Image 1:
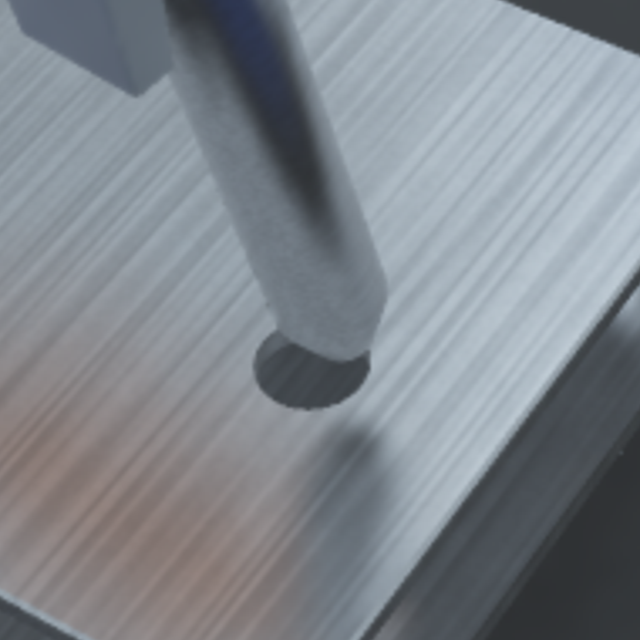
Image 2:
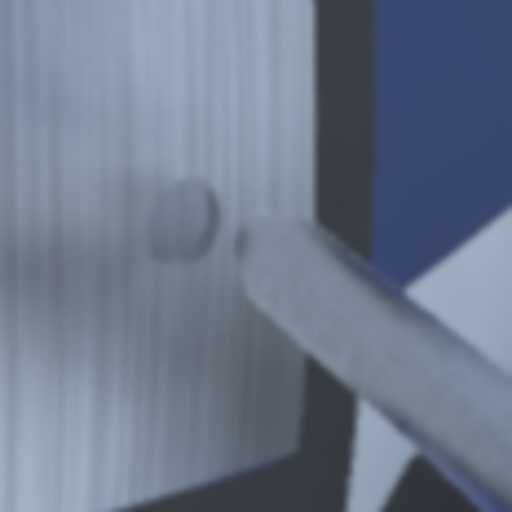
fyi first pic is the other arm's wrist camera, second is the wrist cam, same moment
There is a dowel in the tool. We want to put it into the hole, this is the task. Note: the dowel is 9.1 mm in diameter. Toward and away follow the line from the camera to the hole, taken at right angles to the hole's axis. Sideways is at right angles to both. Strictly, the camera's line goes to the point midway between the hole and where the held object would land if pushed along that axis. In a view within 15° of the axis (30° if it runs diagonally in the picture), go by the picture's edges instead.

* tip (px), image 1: (343, 333)
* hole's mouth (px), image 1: (312, 363)
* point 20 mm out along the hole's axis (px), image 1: (289, 196)
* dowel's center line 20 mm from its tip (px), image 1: (288, 192)
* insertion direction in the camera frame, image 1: [0.05, 0.65, 0.76]
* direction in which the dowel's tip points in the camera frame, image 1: [0.17, 0.52, 0.84]
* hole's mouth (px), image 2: (183, 224)
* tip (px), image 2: (253, 238)
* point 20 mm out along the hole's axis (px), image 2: (300, 277)
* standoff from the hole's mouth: 6.9 mm
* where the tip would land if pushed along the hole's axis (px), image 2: (215, 221)
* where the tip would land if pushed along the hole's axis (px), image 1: (350, 388)

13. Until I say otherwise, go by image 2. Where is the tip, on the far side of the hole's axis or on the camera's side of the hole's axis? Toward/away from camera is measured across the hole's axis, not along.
far side

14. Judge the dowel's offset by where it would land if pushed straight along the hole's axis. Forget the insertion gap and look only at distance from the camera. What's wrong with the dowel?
Too far from the camera.

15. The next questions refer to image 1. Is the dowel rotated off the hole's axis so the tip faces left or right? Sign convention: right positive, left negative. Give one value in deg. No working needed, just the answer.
8

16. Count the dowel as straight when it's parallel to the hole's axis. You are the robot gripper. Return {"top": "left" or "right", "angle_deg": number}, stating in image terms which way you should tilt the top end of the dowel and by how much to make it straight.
{"top": "right", "angle_deg": 8}
